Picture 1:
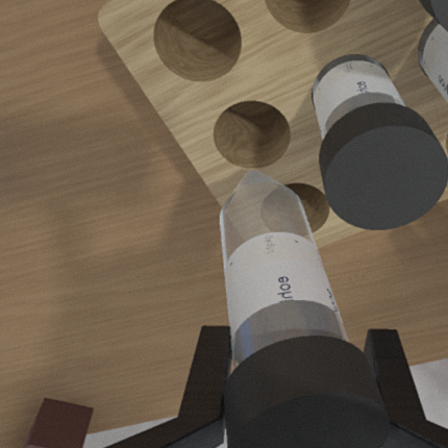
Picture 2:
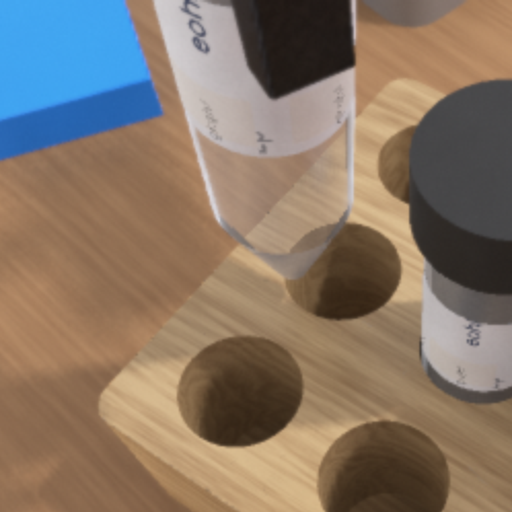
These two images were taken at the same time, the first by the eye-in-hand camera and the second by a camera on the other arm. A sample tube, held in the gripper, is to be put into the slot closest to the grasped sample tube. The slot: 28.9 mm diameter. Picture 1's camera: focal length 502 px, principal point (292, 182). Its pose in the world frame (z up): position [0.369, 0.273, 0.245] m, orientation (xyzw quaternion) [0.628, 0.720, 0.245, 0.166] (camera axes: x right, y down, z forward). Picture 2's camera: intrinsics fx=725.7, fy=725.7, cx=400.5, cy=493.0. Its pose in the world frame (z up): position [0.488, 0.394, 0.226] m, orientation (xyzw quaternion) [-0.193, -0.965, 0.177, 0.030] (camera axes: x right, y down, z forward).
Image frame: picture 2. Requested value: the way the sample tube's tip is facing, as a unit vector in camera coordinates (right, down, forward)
[-0.07, 0.28, 0.96]

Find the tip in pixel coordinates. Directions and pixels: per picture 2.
(292, 266)

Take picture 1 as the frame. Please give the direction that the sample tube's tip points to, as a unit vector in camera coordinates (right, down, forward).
[-0.18, -0.53, 0.83]

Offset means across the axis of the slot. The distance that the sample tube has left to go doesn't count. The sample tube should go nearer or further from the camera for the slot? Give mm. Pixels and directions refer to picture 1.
Nearer, 12.3 mm.

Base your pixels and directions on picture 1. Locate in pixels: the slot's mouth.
(252, 136)

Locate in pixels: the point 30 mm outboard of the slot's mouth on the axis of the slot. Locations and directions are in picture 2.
(330, 176)

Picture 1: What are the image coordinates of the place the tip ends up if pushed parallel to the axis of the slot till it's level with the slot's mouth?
(253, 163)

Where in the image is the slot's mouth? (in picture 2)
(342, 270)

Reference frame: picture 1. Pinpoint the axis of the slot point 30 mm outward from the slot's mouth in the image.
(252, 180)

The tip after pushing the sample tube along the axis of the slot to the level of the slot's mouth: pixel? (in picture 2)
(298, 292)

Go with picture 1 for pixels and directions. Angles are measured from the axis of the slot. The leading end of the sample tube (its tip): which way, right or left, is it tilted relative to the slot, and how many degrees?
Left, 6.3°

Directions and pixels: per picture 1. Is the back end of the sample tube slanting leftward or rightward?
It slants rightward.

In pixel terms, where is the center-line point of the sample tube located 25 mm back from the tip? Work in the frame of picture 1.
(262, 217)

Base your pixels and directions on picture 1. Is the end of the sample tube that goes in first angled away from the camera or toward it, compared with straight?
away

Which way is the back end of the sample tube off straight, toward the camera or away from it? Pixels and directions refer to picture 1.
Toward the camera, by 1.6°.

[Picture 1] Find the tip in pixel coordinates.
(253, 177)

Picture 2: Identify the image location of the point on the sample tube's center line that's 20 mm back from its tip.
(284, 209)
